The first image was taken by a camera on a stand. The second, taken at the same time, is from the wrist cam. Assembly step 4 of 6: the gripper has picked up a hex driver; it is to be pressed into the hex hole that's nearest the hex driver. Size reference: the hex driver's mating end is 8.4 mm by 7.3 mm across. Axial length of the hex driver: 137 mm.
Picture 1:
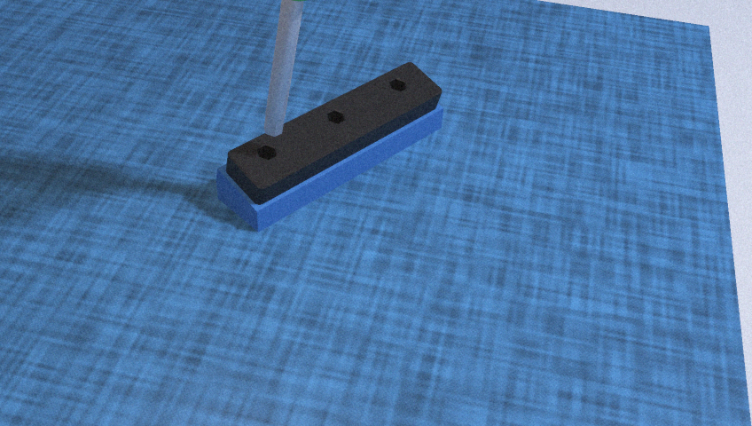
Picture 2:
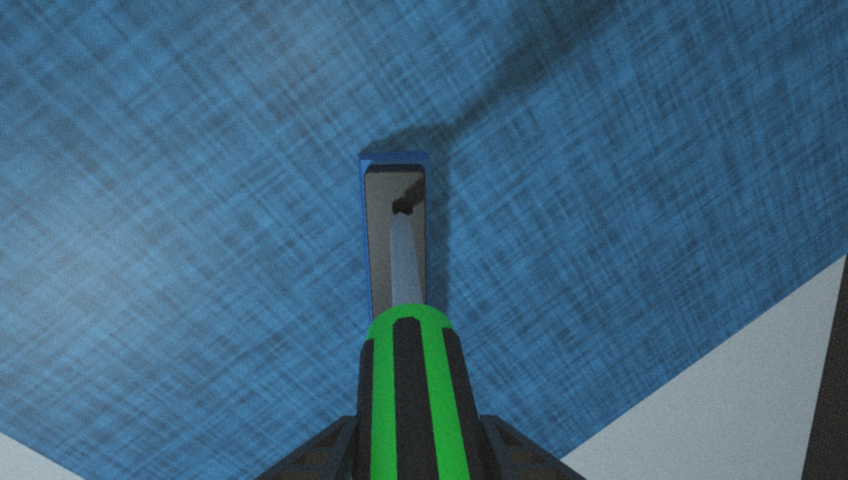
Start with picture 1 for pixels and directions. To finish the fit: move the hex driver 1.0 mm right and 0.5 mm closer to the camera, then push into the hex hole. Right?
No. That move goes the wrong way. Tilt the hex driver's rear end 5 degrees closer to the camera, pivoting on its tip. Move the hex driver 1.0 mm left and 0.5 mm closer to the camera. Then push it straight in.

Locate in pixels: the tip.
(272, 131)

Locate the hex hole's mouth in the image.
(266, 151)

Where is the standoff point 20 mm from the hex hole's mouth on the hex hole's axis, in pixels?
(272, 121)

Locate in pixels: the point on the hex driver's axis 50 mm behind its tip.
(287, 37)

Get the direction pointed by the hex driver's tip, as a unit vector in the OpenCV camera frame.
[-0.20, 0.67, 0.72]

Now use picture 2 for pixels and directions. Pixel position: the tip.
(400, 221)

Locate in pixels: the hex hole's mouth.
(402, 207)

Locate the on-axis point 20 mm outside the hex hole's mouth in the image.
(400, 224)

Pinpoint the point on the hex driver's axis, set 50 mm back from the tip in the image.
(406, 287)

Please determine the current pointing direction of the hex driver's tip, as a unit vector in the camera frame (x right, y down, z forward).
[-0.09, -0.44, 0.90]

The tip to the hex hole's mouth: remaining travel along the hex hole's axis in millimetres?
13.4 mm

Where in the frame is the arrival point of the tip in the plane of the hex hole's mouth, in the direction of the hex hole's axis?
(401, 210)

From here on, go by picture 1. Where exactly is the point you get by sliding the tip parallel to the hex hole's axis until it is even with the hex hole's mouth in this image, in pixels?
(269, 151)
